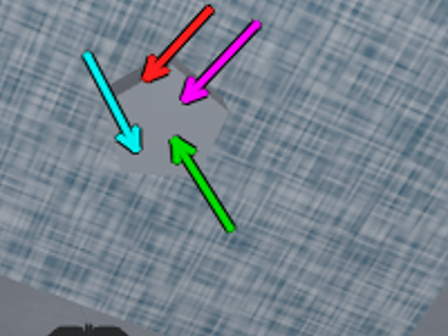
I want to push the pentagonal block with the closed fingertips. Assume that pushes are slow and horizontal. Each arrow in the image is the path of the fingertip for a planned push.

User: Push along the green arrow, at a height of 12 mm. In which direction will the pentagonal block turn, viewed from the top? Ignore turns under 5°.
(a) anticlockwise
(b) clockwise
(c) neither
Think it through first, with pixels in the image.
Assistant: The push goes from (230, 228) to (175, 140).
In the image, it goes mostly up.
The center of mass is at (162, 118).
The push's line passes through the center of mass.
Pushing up, through the center of mass, slides it with almost no turn.
Answer: c
